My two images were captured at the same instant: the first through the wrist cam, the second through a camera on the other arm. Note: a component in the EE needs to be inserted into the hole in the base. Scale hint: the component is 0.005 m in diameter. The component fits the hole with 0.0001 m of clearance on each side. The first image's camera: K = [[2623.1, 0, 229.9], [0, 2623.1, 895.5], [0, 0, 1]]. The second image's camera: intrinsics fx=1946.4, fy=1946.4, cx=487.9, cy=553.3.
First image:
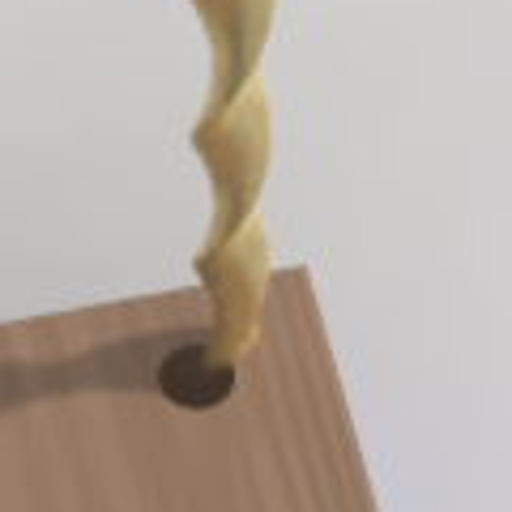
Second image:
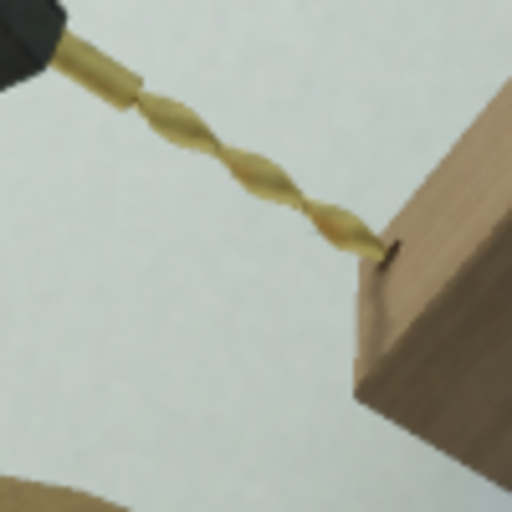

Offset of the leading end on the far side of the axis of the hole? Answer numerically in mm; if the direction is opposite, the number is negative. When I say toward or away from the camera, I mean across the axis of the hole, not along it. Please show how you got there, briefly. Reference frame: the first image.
The first image: leading end at (230, 348), hole at (196, 376)
The second image: leading end at (380, 254), hole at (388, 256)
Let g be the gap along the axis, d the offset away from the first image's camera, and s the offset to the right in the first image
s ≈ 2.3 mm
In the first image it looks 1.8 mm out along the axis: 0.56 g + 0.83 d - 0.01 s = 1.8
In the second image it looks 1.1 mm out along the axis: 0.96 g + 0.18 d + 0.23 s = 1.1
Solving: g = 0.2 mm, d = 2.1 mm
Final answer: +2.1
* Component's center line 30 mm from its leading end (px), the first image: (230, 43)
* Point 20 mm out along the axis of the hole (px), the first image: (192, 187)
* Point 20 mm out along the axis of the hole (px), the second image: (256, 172)
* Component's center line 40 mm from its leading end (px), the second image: (110, 81)
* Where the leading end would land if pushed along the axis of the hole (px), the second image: (381, 254)
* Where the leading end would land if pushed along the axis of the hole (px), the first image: (230, 349)
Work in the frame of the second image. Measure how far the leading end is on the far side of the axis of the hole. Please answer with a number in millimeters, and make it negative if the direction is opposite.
+3.1
